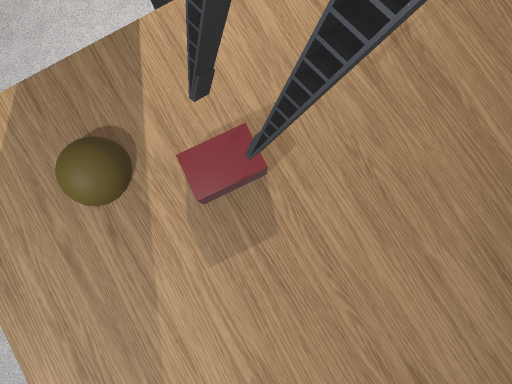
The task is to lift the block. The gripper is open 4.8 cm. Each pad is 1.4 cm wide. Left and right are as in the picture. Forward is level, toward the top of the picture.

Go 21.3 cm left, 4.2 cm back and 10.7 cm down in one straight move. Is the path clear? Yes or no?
Yes
